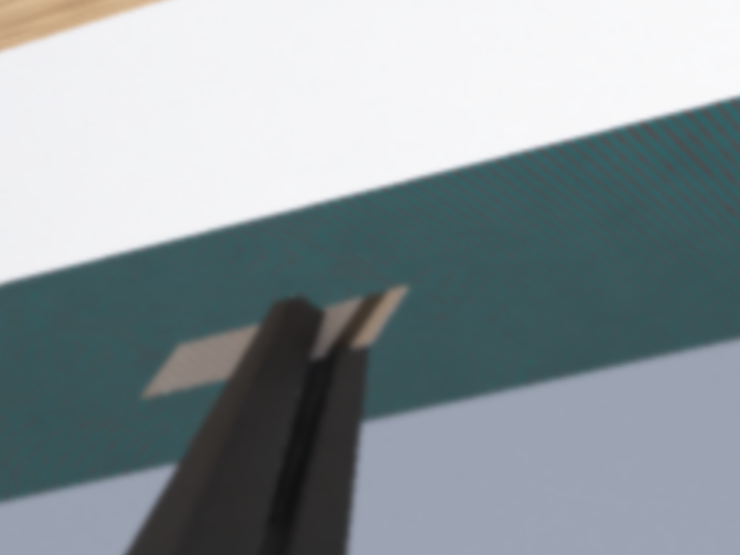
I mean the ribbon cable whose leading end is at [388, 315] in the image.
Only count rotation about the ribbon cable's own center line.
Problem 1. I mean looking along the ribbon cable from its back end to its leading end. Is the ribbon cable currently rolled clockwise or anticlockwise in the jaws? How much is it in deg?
Anticlockwise, 16 degrees
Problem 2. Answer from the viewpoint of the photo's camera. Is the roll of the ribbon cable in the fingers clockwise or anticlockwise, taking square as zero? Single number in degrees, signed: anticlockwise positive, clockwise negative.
-16
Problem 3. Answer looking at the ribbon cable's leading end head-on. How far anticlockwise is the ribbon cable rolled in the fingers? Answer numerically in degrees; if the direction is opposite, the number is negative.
-16
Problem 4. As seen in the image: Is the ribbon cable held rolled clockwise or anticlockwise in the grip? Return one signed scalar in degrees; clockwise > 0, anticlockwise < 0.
16
